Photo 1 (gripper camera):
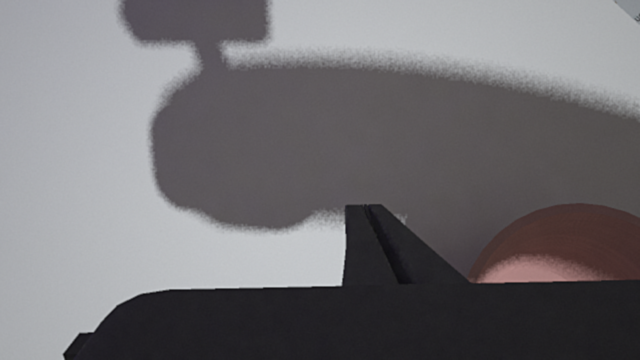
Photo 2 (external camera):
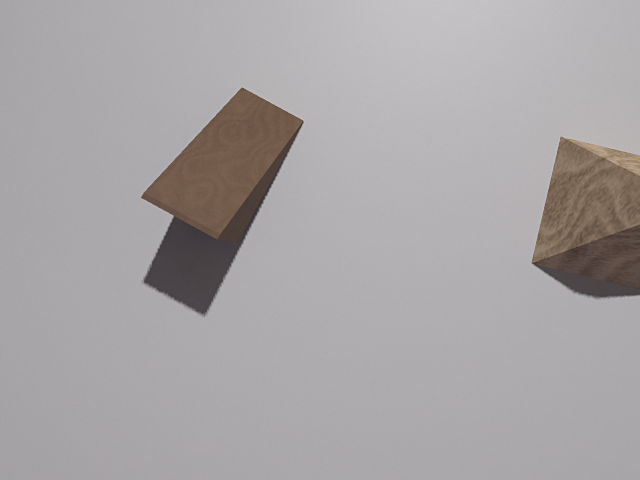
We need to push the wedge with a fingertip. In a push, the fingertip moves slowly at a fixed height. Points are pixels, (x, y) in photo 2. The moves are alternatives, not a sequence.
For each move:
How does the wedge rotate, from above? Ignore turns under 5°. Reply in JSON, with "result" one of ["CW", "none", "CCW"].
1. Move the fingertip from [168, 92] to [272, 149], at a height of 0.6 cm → {"result": "CW"}
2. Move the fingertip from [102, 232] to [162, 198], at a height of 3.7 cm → {"result": "none"}
